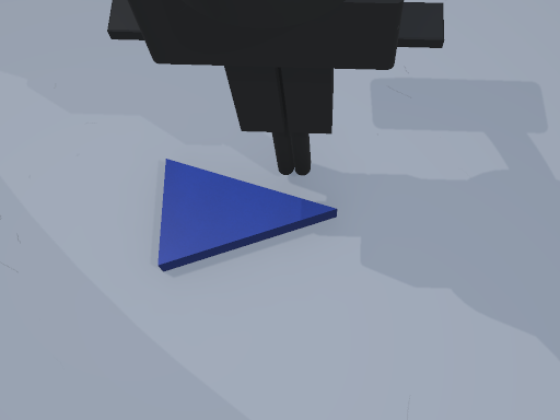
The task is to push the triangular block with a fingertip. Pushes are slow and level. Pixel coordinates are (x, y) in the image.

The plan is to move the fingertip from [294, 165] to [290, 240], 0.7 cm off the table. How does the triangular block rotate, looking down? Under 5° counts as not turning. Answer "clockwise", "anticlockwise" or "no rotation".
clockwise

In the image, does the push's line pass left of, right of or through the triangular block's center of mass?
Right of it

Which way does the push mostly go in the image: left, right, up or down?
down
